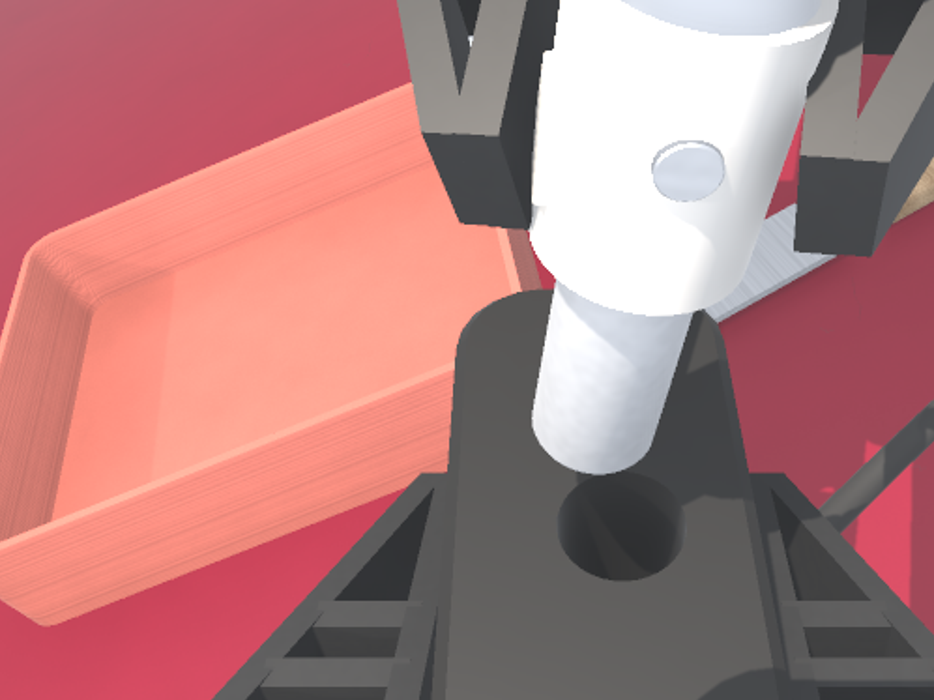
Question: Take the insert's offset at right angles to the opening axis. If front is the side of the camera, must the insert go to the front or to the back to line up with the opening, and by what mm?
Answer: To the front, 1 mm.

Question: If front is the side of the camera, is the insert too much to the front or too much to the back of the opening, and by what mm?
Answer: Too much to the back, 1 mm.

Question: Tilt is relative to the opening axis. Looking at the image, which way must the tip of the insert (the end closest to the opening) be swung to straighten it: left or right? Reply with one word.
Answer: right

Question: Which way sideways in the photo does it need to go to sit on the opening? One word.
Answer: right

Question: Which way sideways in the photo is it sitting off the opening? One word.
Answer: left
